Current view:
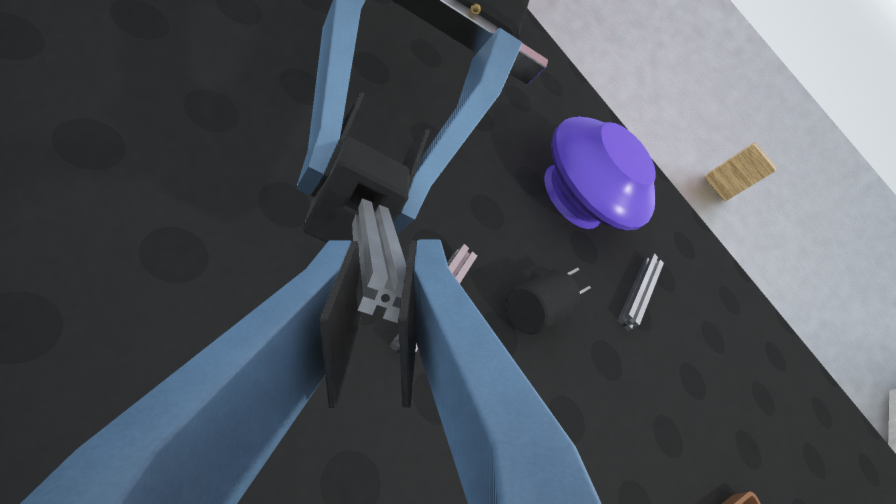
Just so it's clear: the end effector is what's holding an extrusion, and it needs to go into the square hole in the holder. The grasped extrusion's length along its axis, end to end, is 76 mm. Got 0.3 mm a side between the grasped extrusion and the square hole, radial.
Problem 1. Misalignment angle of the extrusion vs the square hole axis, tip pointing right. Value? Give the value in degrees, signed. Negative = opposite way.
-5
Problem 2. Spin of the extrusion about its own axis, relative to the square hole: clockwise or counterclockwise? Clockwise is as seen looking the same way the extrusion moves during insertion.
Counterclockwise
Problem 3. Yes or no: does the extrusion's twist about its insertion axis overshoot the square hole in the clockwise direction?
No
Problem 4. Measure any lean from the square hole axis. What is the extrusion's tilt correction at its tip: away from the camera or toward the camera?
The tip needs 16° toward the camera.
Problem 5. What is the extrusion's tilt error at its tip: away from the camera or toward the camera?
The tip is off by 16° away from the camera.
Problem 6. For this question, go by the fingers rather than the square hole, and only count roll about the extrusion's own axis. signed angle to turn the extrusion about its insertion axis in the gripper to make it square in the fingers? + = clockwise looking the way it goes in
-24°
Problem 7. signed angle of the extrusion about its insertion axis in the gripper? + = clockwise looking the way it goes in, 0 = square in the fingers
+24°
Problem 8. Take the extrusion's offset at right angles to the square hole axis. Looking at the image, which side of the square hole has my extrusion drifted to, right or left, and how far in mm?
Right, 2.8 mm
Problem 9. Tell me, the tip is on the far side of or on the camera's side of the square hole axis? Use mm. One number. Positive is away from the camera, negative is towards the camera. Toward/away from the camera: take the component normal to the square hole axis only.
0.6
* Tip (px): [370, 216]
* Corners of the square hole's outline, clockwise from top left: [357, 184], [384, 197], [370, 219], [345, 206]
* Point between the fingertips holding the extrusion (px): [386, 276]
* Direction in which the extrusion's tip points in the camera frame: [-0.17, -0.31, 0.93]
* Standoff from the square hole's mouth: 8.2 mm
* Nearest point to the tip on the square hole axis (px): [362, 213]
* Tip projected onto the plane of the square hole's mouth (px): [371, 205]
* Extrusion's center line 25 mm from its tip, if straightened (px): [364, 254]
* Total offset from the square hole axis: 2.9 mm
